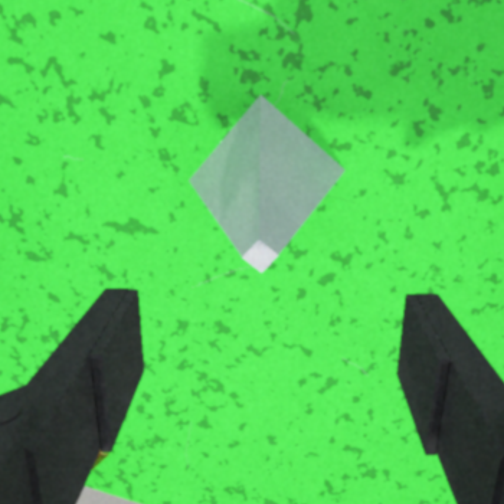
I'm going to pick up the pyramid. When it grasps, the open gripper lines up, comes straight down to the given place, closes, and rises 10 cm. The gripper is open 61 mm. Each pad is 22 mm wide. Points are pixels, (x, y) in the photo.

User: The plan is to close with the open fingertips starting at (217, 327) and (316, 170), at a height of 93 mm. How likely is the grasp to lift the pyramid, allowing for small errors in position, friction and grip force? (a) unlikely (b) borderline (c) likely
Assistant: c
